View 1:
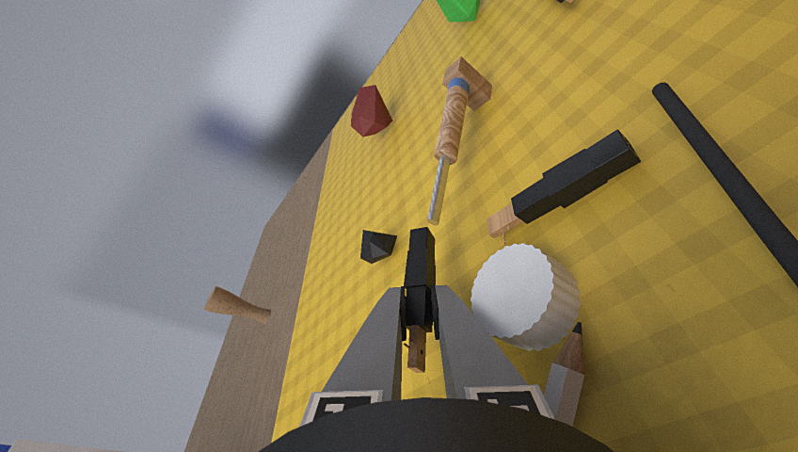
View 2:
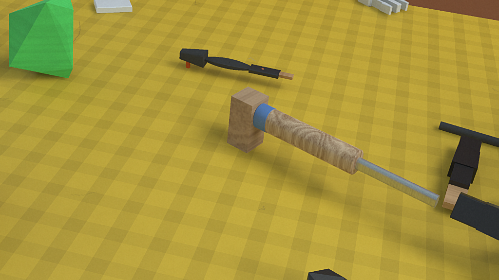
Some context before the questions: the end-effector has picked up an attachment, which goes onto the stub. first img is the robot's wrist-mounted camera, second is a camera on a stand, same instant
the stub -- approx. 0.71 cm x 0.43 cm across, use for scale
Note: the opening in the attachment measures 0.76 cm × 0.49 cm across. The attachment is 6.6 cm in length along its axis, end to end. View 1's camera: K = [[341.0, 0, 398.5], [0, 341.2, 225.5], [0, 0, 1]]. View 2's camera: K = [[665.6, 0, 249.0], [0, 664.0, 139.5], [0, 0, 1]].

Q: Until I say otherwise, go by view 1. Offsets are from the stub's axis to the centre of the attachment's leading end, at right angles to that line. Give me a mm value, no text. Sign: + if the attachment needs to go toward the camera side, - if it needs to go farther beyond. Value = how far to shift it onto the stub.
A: -1.5

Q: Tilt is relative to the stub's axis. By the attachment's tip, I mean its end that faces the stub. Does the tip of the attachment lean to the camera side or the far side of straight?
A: It leans to the far side, by 6°.

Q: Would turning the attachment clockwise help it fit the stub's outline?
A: No.

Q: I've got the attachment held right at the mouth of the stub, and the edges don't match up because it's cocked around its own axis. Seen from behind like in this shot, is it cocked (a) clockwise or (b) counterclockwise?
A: a

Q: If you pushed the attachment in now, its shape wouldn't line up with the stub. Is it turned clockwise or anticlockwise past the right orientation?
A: It's turned clockwise past it.

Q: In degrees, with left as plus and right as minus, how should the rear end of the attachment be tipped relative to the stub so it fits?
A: +8°

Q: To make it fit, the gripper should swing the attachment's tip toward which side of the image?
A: Right

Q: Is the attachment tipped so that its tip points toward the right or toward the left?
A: Its tip points toward the left.

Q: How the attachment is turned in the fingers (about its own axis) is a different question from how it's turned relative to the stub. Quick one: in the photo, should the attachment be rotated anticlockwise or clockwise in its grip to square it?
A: It should be rotated clockwise in its grip.

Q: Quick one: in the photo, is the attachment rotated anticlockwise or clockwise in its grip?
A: It's rotated anticlockwise in its grip.

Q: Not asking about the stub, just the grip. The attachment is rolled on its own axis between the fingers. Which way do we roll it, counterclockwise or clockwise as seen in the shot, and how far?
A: Clockwise, 20°

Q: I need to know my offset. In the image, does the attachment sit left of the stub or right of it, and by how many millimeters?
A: Left of it, 4.0 mm
